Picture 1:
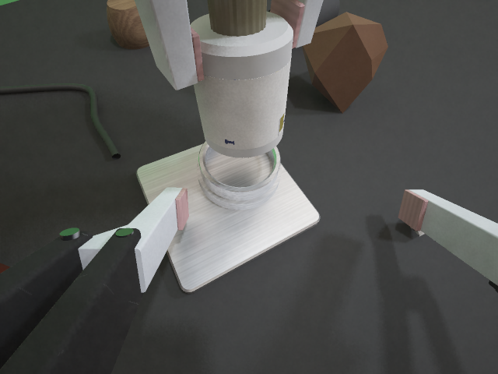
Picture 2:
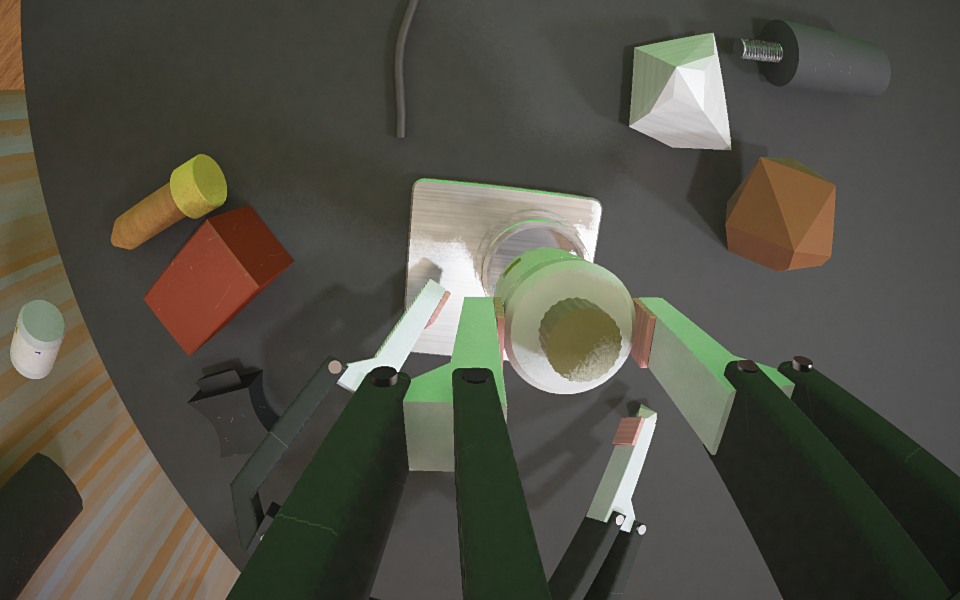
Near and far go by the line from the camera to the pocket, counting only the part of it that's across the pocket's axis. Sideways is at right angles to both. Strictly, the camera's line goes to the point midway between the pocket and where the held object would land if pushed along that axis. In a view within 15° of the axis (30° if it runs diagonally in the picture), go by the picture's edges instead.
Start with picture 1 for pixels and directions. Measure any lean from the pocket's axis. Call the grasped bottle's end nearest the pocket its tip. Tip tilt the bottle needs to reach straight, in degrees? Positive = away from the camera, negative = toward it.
+7°

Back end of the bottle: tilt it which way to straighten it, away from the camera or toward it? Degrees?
Toward the camera, 7°

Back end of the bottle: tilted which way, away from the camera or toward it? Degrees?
Away from the camera, 7°

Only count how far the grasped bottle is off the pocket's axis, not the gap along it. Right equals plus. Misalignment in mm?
1 mm

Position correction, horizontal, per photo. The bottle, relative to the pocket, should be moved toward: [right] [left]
Left

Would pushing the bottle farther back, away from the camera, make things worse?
No

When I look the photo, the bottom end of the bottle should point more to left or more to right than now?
left

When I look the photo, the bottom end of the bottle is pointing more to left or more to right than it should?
right
